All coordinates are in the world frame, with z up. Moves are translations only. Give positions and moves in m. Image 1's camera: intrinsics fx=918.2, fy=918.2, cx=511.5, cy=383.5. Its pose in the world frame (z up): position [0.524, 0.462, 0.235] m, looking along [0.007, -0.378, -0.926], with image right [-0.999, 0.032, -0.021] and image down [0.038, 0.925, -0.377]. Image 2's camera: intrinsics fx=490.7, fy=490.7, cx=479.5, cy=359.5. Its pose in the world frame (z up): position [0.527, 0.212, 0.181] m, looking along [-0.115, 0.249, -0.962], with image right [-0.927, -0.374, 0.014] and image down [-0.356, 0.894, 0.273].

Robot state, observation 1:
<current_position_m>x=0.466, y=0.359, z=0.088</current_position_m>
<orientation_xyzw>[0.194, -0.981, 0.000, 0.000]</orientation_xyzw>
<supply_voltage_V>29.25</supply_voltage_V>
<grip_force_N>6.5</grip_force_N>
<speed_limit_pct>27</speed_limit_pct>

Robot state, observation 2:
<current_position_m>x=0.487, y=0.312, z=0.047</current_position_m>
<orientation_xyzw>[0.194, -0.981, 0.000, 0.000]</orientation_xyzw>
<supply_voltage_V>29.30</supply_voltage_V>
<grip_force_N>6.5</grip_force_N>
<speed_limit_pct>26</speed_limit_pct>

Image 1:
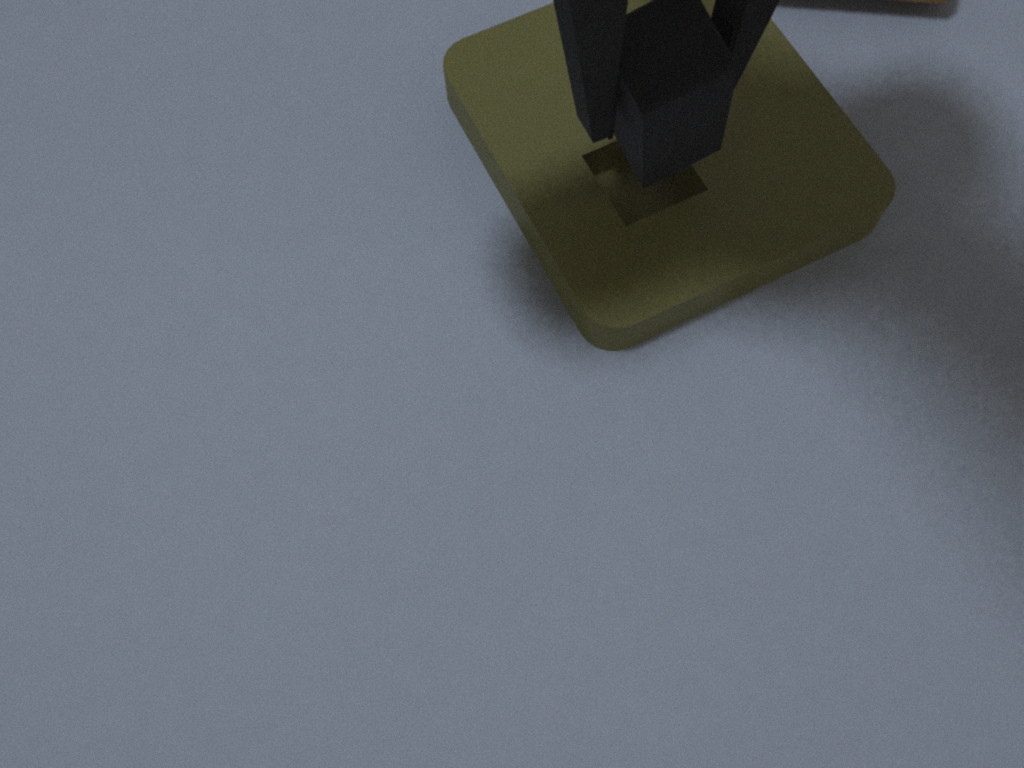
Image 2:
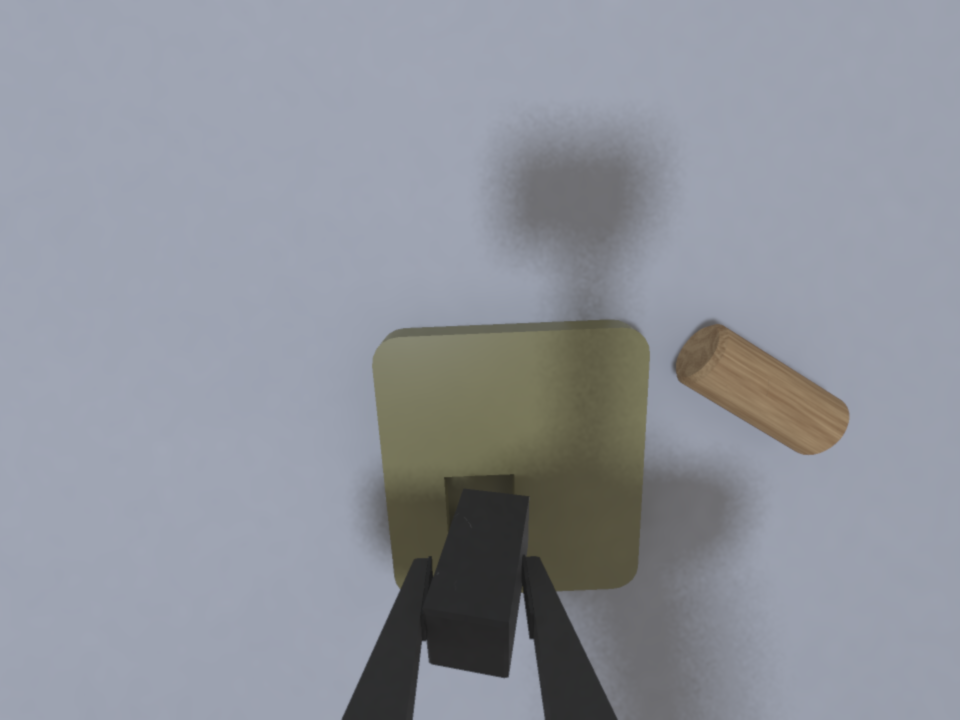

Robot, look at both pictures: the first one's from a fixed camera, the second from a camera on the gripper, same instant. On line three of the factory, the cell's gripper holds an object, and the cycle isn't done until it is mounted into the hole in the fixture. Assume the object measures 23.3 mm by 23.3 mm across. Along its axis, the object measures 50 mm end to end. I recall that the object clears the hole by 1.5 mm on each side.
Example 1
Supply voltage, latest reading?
29.30 V
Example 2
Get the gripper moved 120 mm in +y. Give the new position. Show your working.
Now at x=0.487, y=0.312, z=0.047
Move by x=0.000, y=0.120, z=0.000
x: 0.487 + 0.000 = 0.487
y: 0.312 + 0.120 = 0.432
z: 0.047 + 0.000 = 0.047
Final answer: x=0.487, y=0.432, z=0.047
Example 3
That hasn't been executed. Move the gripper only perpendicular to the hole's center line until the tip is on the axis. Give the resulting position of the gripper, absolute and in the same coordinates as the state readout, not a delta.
x=0.491, y=0.317, z=0.047
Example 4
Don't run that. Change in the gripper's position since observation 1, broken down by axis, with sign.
x=0.021, y=-0.047, z=-0.041
